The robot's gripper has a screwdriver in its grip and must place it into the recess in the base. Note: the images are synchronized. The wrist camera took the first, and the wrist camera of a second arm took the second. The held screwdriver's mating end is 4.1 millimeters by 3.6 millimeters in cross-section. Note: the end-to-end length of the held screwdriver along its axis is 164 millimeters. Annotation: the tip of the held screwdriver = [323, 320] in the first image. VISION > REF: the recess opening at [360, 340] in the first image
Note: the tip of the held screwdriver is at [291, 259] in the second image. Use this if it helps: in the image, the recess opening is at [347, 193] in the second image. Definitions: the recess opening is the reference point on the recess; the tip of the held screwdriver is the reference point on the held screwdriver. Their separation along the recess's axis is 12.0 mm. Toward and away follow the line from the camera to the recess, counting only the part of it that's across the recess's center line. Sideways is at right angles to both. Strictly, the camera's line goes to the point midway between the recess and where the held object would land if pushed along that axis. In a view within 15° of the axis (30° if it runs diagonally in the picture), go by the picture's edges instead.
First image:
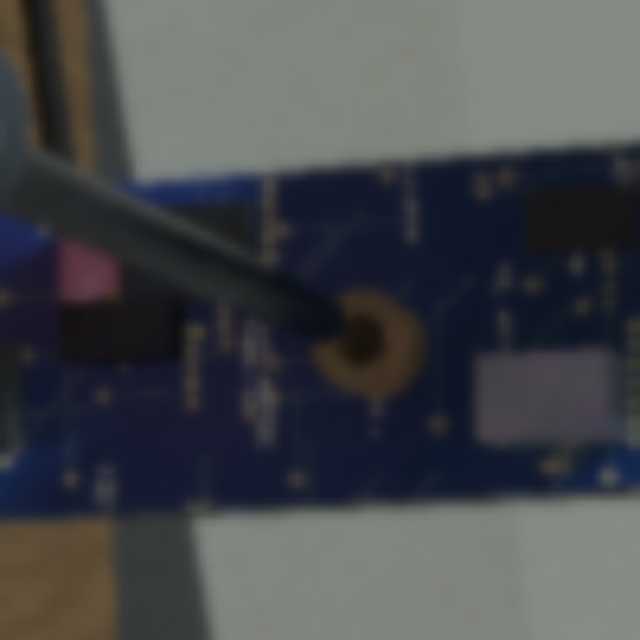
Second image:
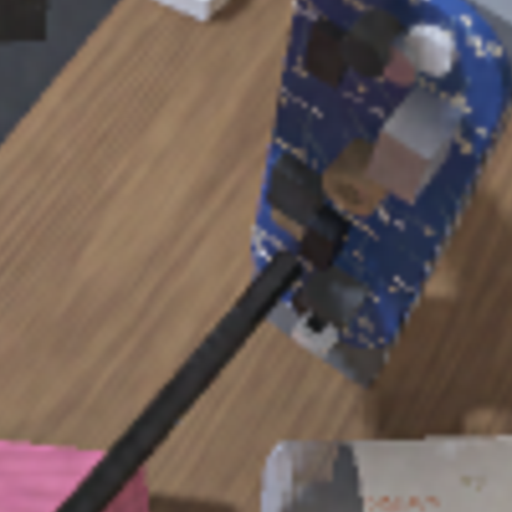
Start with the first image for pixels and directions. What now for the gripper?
It's lined up and straight, so guide it straight in.
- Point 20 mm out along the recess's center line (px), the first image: [296, 311]
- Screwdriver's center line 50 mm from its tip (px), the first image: [129, 230]
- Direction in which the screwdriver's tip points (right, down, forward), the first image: [0.39, -0.02, 0.92]
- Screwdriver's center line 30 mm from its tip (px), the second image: [136, 445]
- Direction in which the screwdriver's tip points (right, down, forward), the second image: [0.63, -0.67, 0.39]
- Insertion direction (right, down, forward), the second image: [0.63, -0.67, 0.39]
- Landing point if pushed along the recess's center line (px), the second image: [346, 192]
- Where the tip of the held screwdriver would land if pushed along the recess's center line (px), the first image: [361, 337]
